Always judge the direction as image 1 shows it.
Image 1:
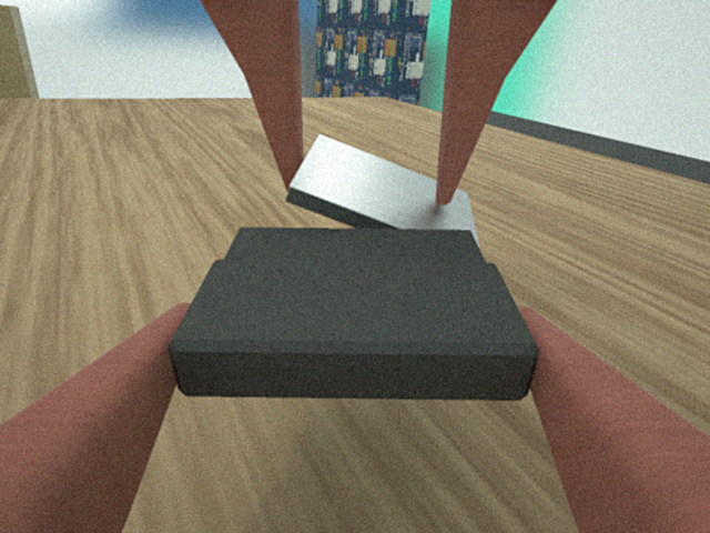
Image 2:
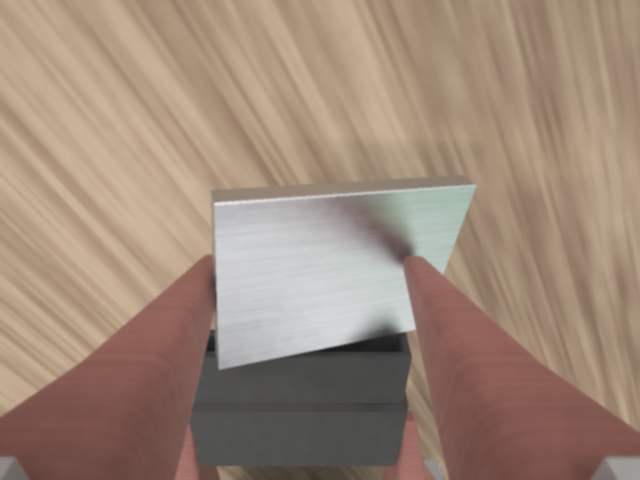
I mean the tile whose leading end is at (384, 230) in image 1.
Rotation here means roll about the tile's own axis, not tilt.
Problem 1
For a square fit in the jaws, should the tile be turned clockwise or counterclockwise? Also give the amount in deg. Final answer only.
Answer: counterclockwise, 19°
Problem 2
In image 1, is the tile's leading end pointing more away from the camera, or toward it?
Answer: toward
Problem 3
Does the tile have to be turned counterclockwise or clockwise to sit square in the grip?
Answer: counterclockwise
